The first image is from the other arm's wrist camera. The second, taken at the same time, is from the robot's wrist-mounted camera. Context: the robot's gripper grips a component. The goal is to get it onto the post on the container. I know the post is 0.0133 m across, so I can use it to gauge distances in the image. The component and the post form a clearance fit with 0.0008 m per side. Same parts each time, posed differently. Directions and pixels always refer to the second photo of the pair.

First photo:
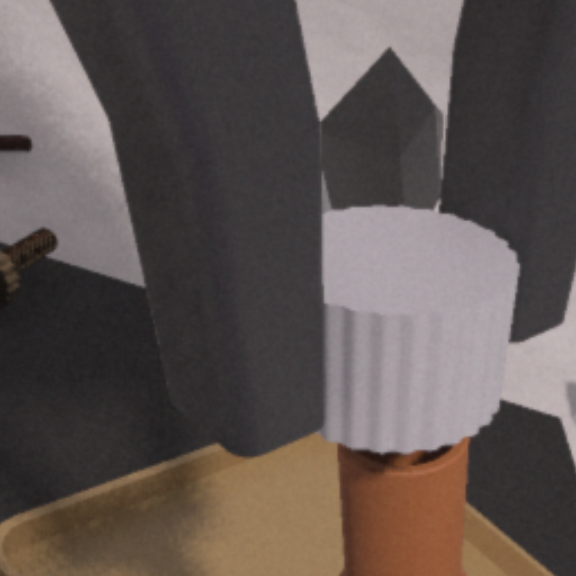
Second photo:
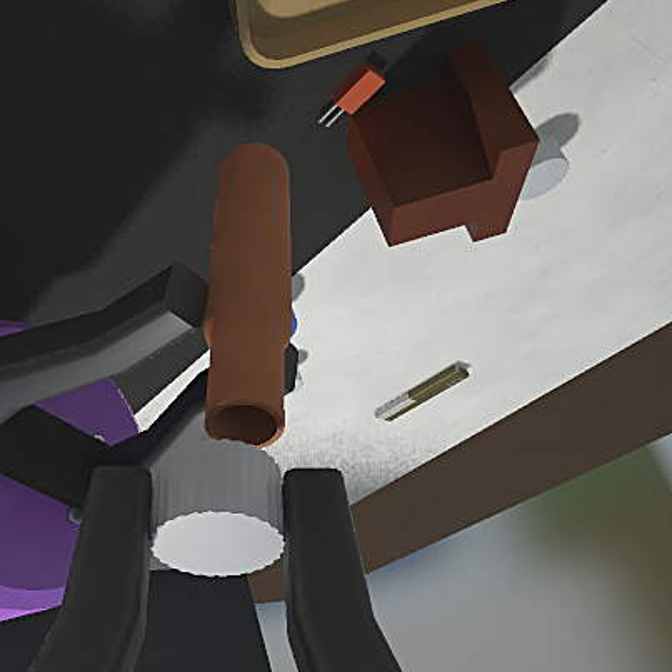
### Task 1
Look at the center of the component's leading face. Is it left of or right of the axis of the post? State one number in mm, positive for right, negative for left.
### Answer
-4
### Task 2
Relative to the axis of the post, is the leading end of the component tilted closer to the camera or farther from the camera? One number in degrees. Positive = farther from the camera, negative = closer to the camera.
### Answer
-2
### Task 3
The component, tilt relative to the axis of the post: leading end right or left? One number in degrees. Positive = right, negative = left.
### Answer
-3
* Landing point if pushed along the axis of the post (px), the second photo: (220, 435)
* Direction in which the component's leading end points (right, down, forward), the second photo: [0.02, -0.79, 0.61]

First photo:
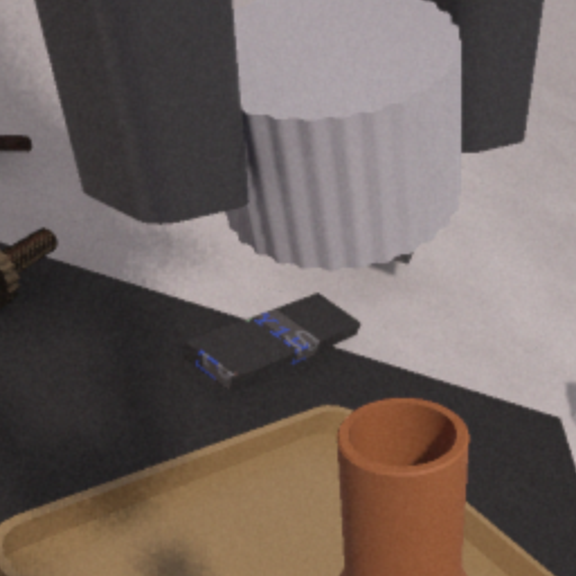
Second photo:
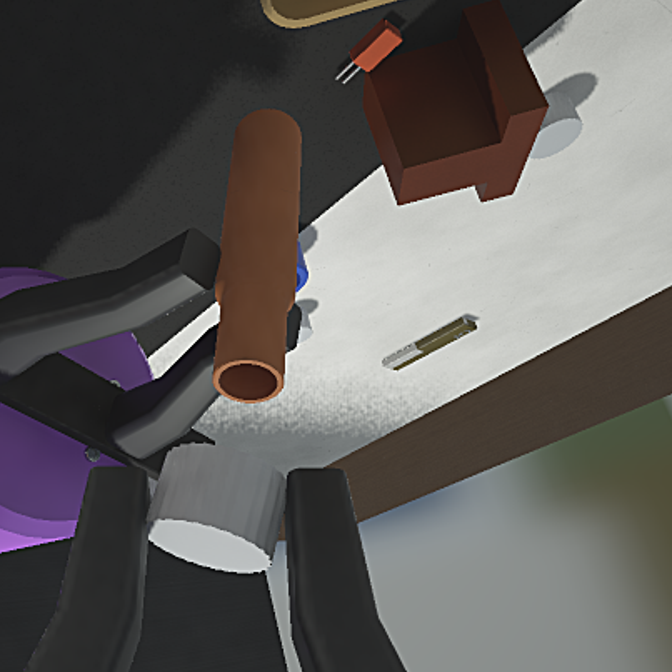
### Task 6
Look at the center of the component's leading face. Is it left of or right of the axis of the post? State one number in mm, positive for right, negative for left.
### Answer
-2
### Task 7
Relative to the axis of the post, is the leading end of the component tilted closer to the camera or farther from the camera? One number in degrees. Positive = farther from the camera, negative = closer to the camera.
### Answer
-7
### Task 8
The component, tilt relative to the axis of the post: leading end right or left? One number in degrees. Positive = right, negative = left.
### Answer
10
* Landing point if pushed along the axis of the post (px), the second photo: (237, 363)
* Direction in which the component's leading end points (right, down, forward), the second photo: [0.27, -0.86, 0.44]
